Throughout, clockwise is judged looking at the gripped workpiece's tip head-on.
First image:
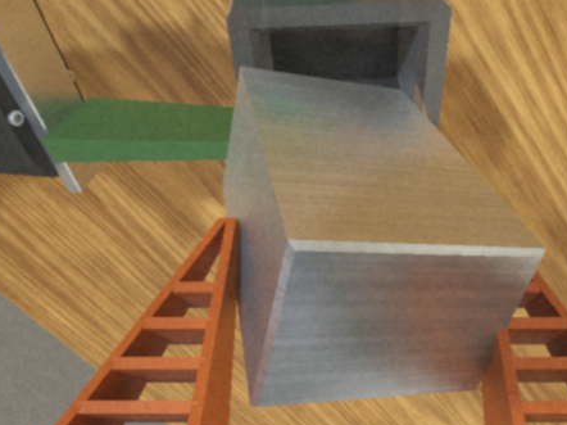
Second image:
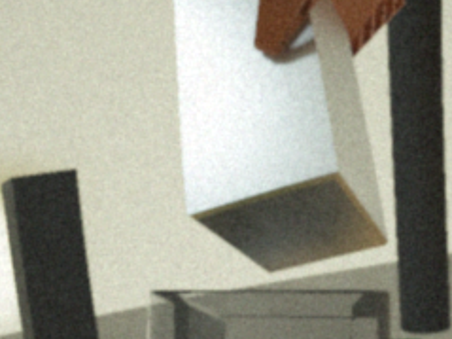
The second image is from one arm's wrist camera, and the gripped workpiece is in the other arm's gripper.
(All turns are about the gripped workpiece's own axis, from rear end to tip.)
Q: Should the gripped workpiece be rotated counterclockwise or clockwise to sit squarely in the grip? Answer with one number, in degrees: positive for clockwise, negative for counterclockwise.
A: +14.4
